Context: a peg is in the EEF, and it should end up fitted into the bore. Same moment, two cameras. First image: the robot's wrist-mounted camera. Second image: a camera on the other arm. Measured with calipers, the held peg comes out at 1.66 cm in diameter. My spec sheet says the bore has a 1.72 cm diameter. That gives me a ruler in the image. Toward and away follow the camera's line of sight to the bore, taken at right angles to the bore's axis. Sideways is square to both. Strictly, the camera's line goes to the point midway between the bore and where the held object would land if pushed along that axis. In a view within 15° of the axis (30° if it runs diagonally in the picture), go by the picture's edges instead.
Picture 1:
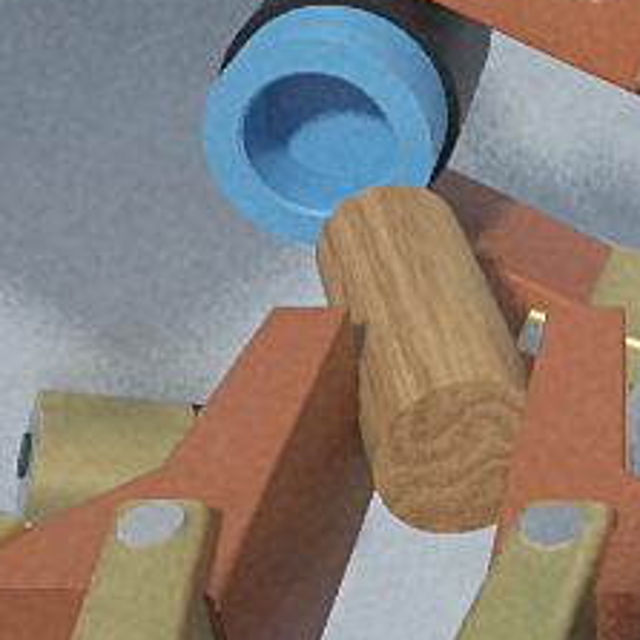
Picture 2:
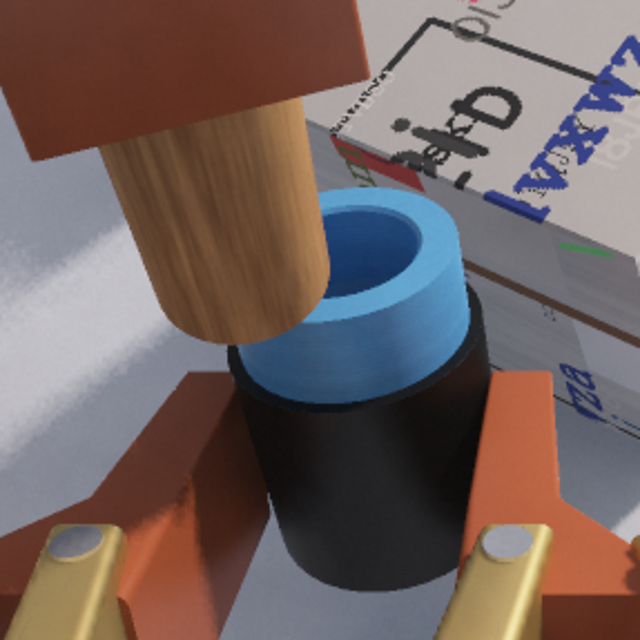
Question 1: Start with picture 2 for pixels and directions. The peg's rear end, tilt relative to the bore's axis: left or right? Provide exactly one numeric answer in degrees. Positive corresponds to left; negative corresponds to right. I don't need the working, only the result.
-1
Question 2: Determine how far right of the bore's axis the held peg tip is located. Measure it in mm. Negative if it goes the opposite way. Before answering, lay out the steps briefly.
Leading end at (243, 273), bore at (338, 249)
Gap along the axis ≈ 5.4 mm
Pushed straight in, it lands at (256, 317)
Its miss has a component of 96.9 px left
Scale that way ≈ 9.85 px/mm
Offset = 96.9 / 9.85 = 9.8 mm
Final answer: -9.8
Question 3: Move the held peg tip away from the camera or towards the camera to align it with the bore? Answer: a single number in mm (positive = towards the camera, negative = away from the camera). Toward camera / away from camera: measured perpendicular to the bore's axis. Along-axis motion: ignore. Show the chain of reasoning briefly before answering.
Picture 2: leading end at (243, 273), bore at (338, 249)
Picture 1: leading end at (390, 249), bore at (317, 145)
Let g be the gap along the axis, d the offset away from picture 2's camera, and s the offset to the right in picture 2
s ≈ -9.8 mm
In picture 2 it looks -0.5 mm out along the axis: 0.84 g + 0.54 d + 0.02 s = -0.5
In picture 1 it looks 12.6 mm across the axis (right is positive): -0.88 d - 0.48 s = 12.6
Solving: g = 5.4 mm, d = -9.0 mm
Final answer: -9.0
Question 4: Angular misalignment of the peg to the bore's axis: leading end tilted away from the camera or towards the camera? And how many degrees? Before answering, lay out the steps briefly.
If it were straight, the peg would be seen about 57° from end-on
It's seen about 37° from end-on
Its rear end leans 57 - 37 = 20° towards the camera, so its leading end points away from the camera
Final answer: Away, 20°
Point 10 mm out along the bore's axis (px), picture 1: (295, 184)
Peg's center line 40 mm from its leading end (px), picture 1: (463, 448)
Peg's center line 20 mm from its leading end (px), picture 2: (205, 134)
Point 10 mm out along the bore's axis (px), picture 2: (321, 169)
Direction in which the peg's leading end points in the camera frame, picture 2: [-0.10, 0.58, 0.81]
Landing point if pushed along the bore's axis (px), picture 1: (399, 227)
